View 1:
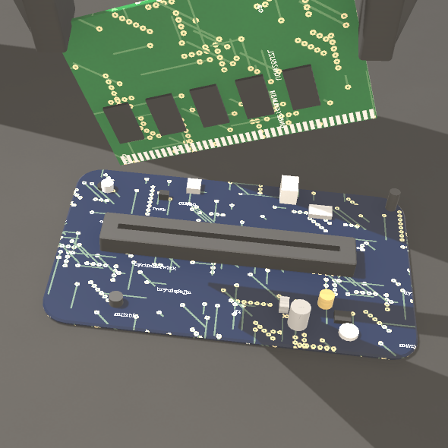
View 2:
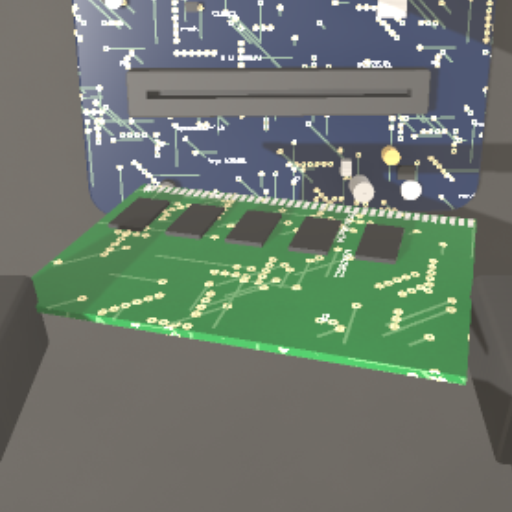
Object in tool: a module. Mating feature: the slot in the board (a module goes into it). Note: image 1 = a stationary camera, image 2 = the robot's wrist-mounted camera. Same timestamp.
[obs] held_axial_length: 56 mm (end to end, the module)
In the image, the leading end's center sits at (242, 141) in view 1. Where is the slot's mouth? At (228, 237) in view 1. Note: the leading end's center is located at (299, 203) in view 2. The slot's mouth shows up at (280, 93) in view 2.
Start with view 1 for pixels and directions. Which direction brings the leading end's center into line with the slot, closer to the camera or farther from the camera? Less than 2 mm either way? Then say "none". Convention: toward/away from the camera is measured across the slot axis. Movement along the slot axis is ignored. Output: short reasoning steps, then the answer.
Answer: Leading end at (242, 141), slot at (228, 237)
Gap along the axis ≈ 57.6 mm
Pushed straight in, it lands at (227, 268)
Its miss has a component of 31.2 px closer to the camera
Scale that way ≈ 1.89 px/mm
Offset = 31.2 / 1.89 = 16.5 mm
=> Farther
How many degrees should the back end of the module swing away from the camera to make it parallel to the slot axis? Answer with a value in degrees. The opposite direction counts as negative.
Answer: 6
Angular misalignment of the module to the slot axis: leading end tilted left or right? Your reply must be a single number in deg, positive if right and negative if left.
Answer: 20
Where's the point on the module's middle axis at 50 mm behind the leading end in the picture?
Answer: (195, 8)
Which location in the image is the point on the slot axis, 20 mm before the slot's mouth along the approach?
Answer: (232, 197)
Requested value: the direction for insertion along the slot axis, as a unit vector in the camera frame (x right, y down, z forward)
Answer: [-0.03, 0.68, 0.74]
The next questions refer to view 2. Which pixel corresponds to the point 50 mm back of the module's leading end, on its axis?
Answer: (225, 320)
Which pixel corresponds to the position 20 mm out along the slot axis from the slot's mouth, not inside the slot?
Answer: (285, 106)
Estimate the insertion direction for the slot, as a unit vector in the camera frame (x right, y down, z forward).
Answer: [-0.07, -0.30, 0.95]
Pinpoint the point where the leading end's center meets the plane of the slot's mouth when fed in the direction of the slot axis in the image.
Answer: (283, 143)
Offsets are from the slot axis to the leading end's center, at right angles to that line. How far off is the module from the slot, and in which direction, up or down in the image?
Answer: 16.5 mm down
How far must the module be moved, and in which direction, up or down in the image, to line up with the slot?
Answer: 16.5 mm up
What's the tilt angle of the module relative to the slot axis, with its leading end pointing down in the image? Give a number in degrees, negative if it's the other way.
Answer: -6
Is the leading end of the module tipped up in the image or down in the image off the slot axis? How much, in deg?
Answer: Up, 6 degrees
